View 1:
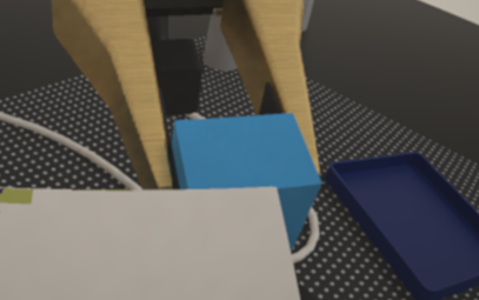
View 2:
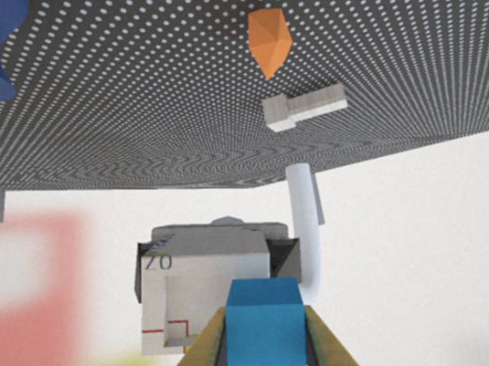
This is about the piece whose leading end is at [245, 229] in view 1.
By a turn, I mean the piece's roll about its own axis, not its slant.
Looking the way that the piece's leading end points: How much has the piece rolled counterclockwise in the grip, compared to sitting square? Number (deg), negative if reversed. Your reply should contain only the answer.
1
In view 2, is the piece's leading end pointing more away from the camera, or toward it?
Away
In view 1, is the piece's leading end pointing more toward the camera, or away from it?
Toward
